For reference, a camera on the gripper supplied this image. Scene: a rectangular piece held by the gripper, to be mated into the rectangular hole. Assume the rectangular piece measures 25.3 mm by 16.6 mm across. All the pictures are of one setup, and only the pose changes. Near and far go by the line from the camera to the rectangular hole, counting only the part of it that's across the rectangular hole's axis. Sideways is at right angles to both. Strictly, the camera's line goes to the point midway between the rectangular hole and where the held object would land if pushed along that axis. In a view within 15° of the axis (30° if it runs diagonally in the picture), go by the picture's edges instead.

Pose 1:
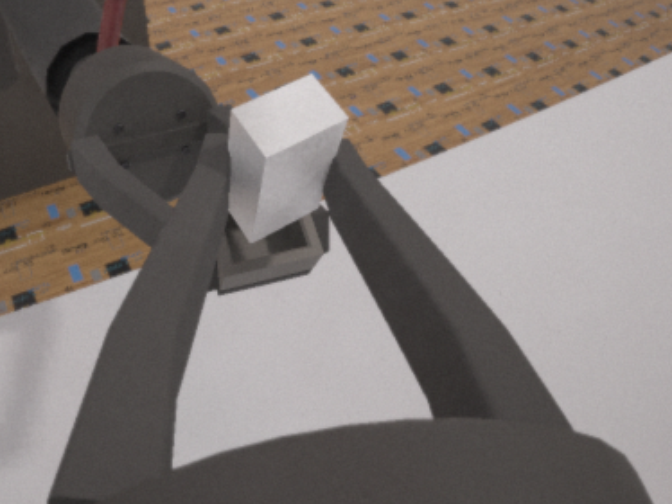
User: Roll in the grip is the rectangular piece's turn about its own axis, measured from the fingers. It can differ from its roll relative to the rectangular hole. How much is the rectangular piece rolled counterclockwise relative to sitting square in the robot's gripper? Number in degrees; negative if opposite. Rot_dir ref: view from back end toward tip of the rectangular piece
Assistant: 31
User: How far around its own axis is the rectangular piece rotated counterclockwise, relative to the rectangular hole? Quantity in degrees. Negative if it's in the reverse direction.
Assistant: 15
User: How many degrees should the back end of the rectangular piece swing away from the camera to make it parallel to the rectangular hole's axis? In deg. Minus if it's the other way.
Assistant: -3
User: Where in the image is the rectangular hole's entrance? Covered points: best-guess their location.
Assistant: (264, 229)

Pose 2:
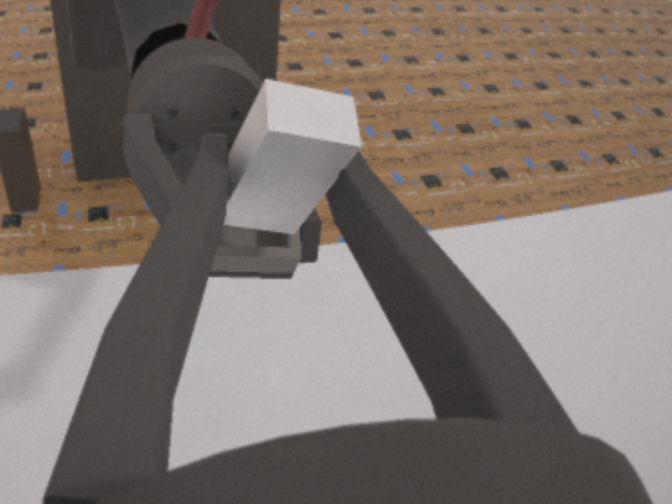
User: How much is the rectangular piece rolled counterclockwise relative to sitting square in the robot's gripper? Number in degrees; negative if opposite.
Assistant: 1
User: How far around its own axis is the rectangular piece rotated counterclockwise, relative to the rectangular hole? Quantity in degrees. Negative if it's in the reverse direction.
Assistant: 0
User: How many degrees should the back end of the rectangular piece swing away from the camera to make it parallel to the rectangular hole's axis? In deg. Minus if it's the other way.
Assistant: -9
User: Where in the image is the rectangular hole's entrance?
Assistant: (250, 221)

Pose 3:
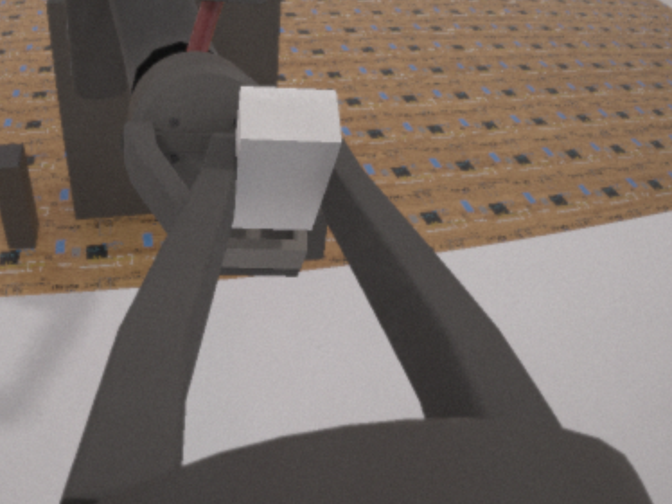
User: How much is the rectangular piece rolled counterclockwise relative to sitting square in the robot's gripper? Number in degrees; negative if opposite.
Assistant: 0
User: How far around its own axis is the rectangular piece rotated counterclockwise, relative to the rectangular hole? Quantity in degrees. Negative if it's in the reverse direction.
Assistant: 0
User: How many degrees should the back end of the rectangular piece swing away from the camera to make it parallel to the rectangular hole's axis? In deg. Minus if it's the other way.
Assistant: 0
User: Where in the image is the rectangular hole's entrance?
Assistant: (255, 214)

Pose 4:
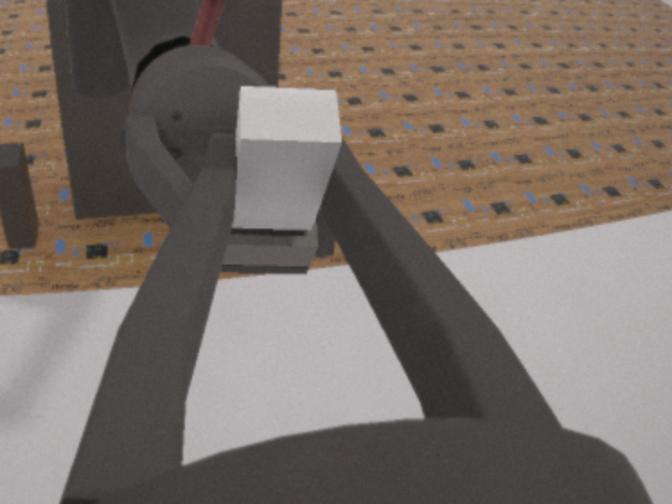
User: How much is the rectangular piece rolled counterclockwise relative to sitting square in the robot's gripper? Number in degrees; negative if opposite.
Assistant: 0
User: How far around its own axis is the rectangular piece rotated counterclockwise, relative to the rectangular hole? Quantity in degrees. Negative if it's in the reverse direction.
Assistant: 0
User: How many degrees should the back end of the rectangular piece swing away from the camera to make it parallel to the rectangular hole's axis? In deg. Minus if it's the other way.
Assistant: 0
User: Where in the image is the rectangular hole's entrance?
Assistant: (262, 209)

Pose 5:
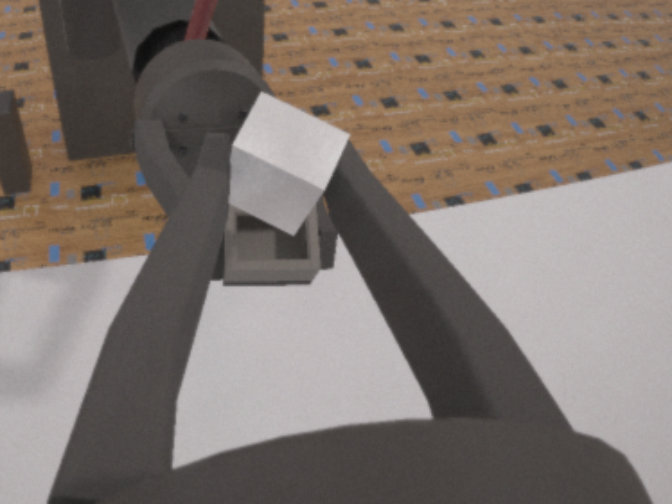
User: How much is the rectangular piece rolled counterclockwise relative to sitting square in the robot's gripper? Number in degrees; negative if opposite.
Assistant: -25
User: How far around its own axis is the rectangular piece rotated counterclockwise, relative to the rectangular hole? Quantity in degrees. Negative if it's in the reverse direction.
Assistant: -28
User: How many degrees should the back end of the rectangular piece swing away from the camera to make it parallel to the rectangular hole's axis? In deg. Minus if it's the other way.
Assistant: 6
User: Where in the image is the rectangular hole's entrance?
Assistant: (272, 235)
